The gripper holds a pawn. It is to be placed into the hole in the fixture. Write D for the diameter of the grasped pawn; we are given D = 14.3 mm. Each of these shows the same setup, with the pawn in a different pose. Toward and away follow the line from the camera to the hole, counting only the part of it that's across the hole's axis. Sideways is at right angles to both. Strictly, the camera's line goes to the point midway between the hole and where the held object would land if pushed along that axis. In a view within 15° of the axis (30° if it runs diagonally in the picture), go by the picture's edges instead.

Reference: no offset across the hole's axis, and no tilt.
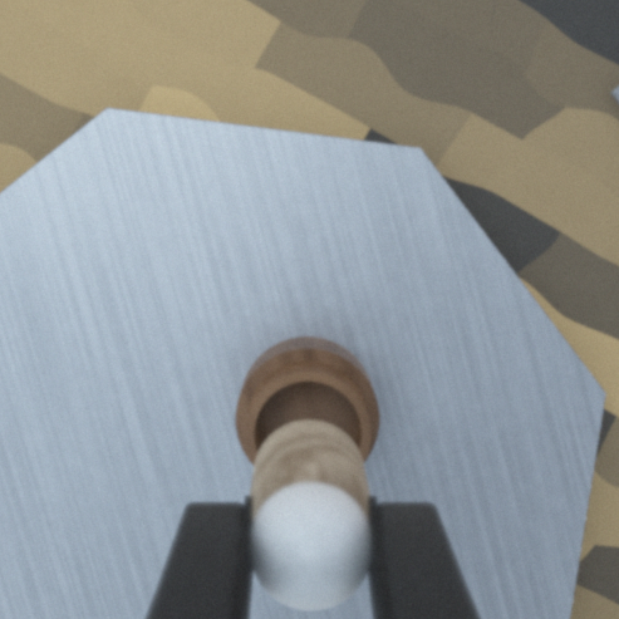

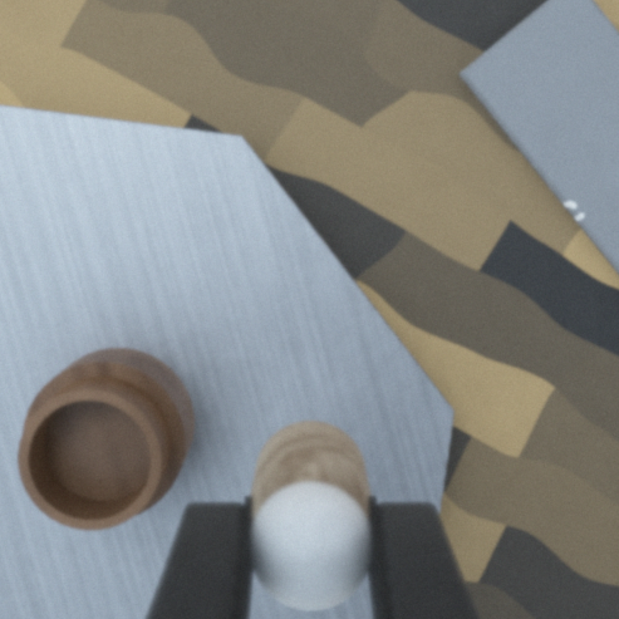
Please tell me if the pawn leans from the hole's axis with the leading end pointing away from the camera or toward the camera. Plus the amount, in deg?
0 degrees
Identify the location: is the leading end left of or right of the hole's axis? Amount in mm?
27.7 mm right
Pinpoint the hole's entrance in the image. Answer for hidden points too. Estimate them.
[89, 460]
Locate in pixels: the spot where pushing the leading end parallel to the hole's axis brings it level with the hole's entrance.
[310, 470]

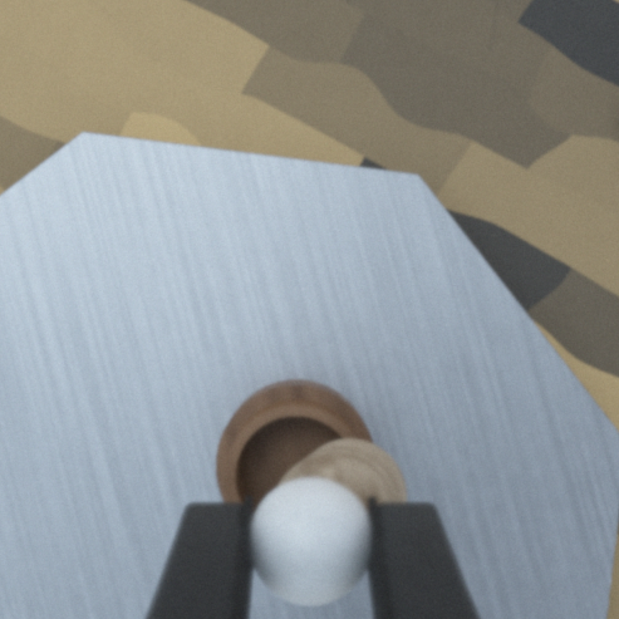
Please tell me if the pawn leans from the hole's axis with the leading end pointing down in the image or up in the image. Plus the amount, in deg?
1 degree up
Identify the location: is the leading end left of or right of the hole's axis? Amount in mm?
7.3 mm right
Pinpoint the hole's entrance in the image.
[295, 476]
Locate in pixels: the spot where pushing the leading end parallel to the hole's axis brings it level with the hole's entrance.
[350, 488]

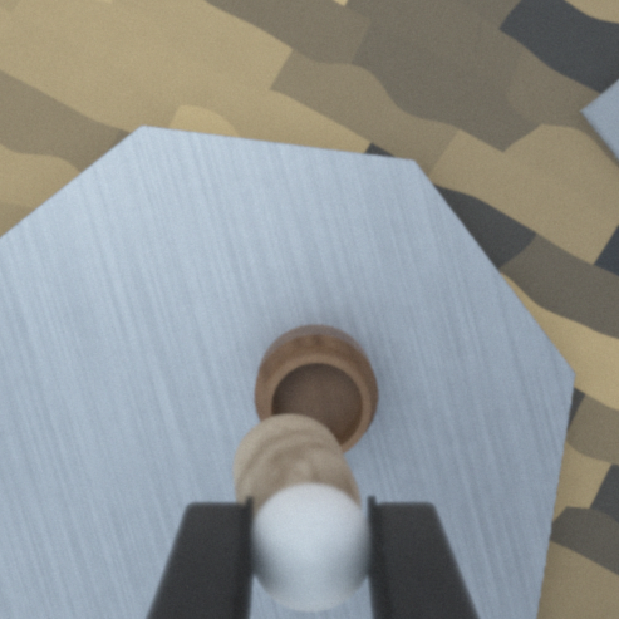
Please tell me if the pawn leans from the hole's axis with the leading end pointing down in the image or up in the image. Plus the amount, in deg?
1 degree up
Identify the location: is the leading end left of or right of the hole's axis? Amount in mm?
4.5 mm left
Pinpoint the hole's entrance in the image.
[317, 407]
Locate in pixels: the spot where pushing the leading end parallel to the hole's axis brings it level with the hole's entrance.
[291, 389]

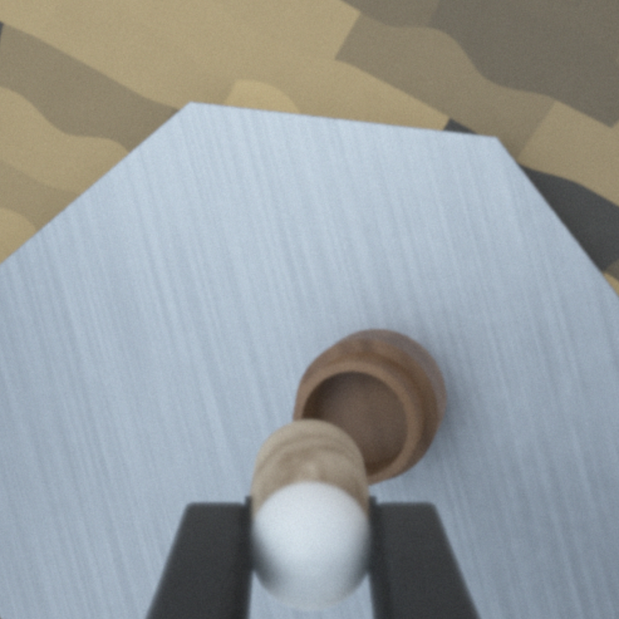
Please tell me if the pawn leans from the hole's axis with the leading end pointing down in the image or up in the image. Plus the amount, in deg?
0 degrees
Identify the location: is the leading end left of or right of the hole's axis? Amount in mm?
1.9 mm left
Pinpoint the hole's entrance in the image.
[353, 424]
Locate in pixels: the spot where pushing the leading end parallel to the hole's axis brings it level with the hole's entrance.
[341, 435]

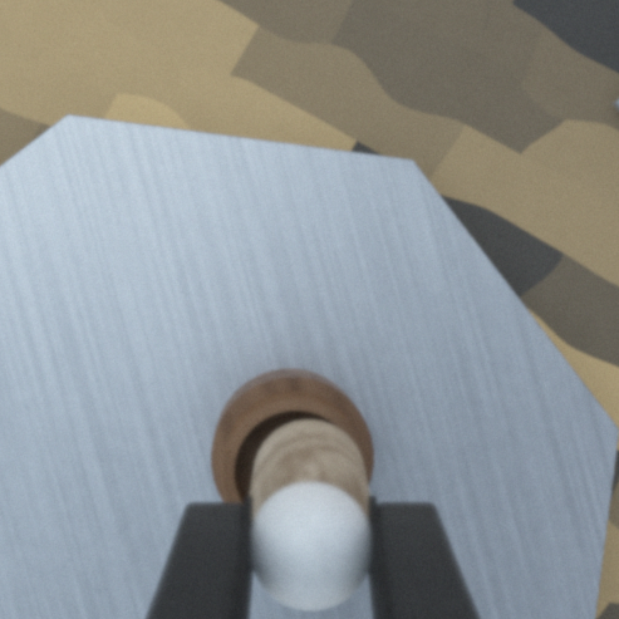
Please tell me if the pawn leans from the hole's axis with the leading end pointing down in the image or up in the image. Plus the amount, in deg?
5 degrees up
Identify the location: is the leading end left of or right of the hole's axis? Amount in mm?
1.7 mm right
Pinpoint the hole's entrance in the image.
[295, 471]
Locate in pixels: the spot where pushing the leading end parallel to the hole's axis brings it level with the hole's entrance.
[308, 470]
